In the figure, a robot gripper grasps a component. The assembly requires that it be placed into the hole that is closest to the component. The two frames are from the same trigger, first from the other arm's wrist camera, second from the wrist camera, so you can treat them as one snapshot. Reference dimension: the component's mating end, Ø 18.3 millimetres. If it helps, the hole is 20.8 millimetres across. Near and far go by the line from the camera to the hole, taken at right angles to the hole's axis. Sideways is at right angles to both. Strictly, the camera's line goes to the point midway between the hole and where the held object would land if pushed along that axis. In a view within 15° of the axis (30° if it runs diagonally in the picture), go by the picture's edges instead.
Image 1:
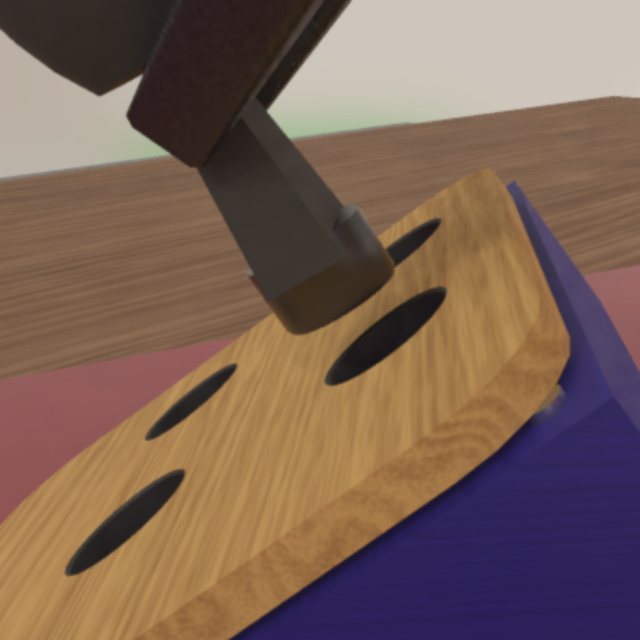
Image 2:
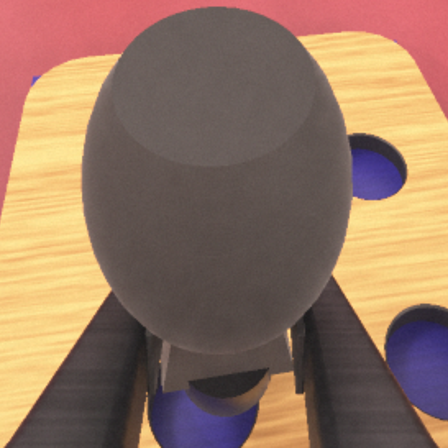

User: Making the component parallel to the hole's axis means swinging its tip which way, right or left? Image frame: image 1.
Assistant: Right
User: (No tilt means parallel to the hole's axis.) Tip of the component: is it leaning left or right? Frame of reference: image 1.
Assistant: Left.
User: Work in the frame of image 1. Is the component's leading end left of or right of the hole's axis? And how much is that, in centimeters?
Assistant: Left, 0.2 cm
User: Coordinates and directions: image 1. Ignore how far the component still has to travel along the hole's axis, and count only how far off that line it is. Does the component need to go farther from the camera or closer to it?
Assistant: Closer to the camera, by 5 mm.
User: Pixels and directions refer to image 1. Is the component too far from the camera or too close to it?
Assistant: Too far from the camera, by 5 mm.
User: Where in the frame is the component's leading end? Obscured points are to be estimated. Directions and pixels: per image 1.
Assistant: (343, 300)
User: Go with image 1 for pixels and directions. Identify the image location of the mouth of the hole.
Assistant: (385, 335)
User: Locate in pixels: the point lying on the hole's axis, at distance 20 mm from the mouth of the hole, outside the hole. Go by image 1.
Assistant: (293, 222)
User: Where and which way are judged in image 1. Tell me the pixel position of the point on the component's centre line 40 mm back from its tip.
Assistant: (172, 46)
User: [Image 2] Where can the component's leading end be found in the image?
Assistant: (225, 361)
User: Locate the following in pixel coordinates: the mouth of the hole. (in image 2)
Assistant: (203, 397)
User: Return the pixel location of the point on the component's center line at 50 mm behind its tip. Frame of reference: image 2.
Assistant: (220, 227)
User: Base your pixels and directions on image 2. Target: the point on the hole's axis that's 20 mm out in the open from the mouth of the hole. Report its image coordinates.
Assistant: (199, 344)
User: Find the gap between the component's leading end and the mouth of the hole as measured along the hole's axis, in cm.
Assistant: 0.7 cm
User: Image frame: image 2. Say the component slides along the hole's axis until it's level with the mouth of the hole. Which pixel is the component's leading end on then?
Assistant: (226, 377)
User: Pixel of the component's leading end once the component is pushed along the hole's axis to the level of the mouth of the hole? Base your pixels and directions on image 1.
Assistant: (371, 335)
